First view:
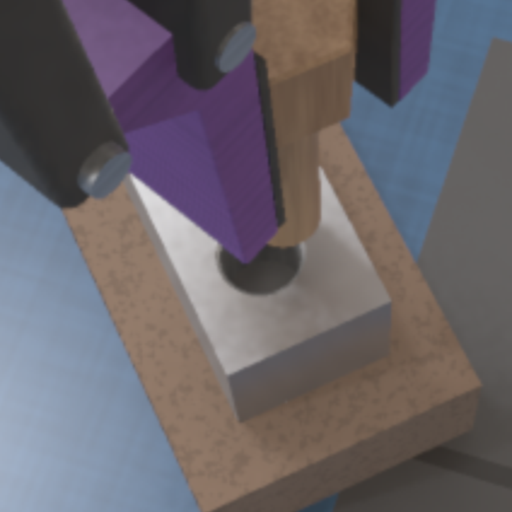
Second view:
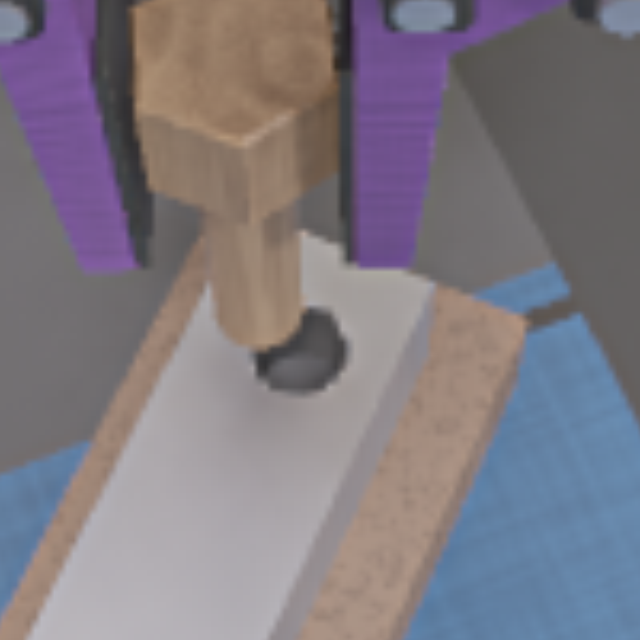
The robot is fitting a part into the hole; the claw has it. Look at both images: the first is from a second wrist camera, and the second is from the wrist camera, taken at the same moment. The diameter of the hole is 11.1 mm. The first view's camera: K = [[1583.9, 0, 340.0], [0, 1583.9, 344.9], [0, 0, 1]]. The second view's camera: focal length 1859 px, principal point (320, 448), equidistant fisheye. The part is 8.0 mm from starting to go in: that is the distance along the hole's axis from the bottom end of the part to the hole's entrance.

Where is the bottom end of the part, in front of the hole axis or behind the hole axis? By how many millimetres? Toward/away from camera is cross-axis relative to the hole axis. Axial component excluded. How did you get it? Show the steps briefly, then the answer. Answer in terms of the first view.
The first view: bottom at (284, 212), hole at (260, 254)
The second view: bottom at (258, 308), hole at (297, 347)
Let g be the gap along the axis, d the offset away from the first view's camera, and s the offset to the right in the first view
s ≈ 3.8 mm
In the first view it looks 4.9 mm out along the axis: 0.41 g + 0.91 d - 0.02 s = 4.9
In the second view it looks 4.6 mm out along the axis: 0.41 g - 0.64 d + 0.65 s = 4.6
Solving: g = 8.1 mm, d = 1.8 mm
Final answer: Behind, 1.8 mm
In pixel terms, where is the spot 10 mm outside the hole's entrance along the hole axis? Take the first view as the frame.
(255, 222)
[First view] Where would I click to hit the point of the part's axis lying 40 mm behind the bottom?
(270, 55)
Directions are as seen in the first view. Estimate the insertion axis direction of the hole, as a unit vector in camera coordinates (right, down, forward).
[0.02, 0.35, 0.94]
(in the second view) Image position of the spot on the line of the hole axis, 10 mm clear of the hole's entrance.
(295, 309)
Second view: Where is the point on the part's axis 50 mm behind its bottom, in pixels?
(233, 53)
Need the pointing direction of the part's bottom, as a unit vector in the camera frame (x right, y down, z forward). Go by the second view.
[0.02, 0.38, 0.93]
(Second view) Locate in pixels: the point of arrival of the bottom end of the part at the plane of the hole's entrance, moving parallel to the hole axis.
(262, 338)
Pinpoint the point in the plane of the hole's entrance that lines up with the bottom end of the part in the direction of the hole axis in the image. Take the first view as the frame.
(287, 237)
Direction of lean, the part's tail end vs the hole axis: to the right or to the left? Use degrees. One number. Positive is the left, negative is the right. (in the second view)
0
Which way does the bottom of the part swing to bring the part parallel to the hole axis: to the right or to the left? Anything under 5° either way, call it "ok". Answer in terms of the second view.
ok
